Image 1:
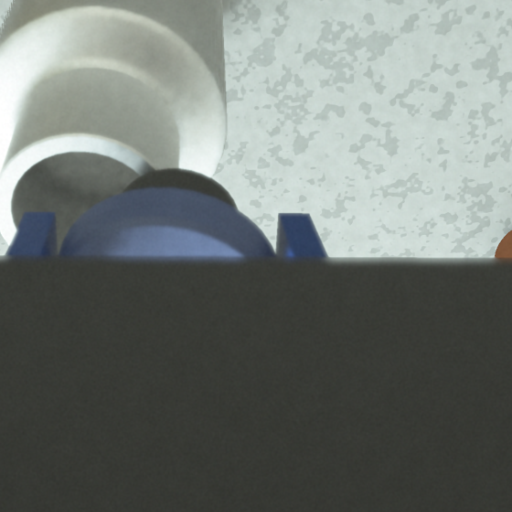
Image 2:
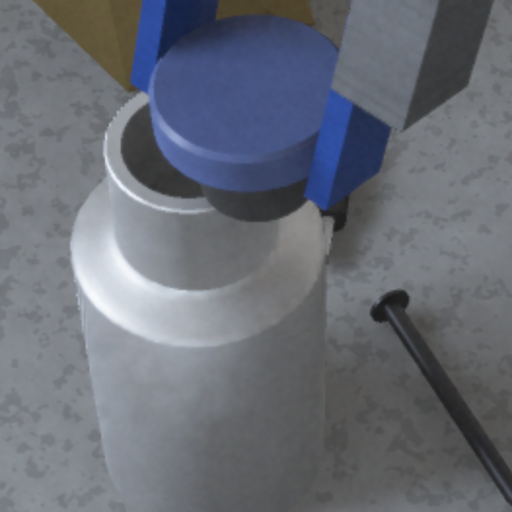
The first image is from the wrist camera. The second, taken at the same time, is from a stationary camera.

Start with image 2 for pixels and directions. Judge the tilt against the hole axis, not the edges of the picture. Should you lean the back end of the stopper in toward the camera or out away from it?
toward
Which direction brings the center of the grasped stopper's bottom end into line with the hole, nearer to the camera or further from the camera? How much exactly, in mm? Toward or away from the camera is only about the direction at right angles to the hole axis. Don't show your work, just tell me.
further, 10.7 mm
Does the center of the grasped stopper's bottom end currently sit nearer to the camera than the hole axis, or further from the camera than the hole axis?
nearer
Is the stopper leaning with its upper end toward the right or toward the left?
Its upper end is leaning toward the left.
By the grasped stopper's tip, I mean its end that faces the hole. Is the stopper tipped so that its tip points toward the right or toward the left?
Its tip points toward the right.
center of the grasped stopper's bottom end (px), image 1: (177, 221)
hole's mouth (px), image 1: (84, 215)
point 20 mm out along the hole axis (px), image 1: (71, 289)
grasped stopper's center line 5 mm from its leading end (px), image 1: (174, 238)
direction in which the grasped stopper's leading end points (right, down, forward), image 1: [0.11, -0.66, 0.74]
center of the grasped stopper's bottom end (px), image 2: (259, 177)
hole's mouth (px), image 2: (190, 143)
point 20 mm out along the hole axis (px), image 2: (184, 69)
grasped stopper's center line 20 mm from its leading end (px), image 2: (251, 100)
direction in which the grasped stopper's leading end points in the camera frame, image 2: [0.04, 0.51, 0.86]
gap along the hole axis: 1.9 mm
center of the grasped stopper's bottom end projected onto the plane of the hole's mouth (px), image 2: (259, 184)
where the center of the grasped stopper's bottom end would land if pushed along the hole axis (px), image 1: (177, 214)
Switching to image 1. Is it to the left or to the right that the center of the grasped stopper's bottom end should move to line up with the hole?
left
